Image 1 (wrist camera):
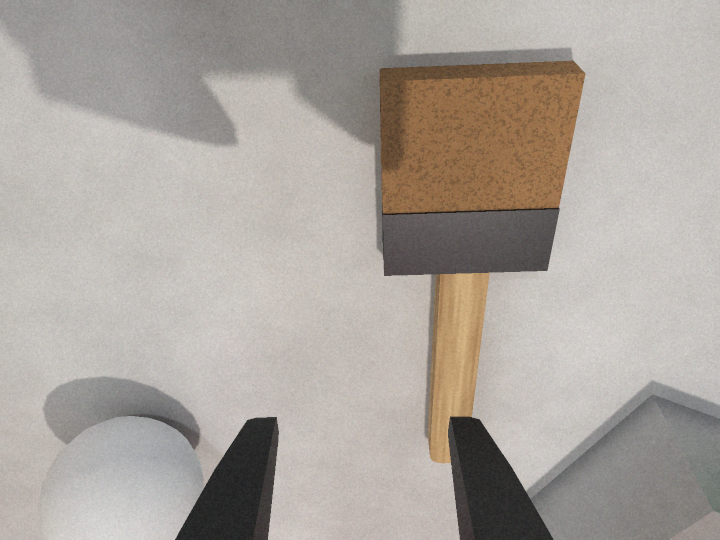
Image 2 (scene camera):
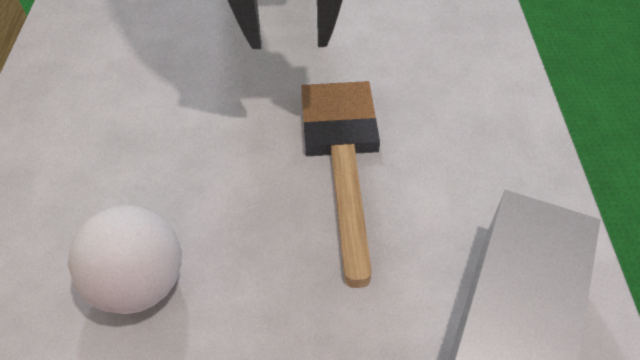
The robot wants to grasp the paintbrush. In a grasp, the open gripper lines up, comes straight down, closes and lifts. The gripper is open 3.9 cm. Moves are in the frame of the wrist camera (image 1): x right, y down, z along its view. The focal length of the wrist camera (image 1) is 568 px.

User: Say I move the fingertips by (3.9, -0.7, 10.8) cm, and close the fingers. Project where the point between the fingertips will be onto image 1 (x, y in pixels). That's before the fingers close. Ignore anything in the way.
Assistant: (455, 338)

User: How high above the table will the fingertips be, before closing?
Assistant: 0.5 cm

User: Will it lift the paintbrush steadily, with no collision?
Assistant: Yes.

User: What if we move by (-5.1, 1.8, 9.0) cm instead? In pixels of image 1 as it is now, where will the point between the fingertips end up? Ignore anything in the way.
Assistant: (229, 406)

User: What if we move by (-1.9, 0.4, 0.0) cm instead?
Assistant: (278, 441)

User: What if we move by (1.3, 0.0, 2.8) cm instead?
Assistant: (408, 397)

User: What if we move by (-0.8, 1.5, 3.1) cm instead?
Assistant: (334, 446)

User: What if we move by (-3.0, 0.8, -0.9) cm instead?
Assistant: (221, 473)

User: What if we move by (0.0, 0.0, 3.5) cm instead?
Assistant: (362, 391)
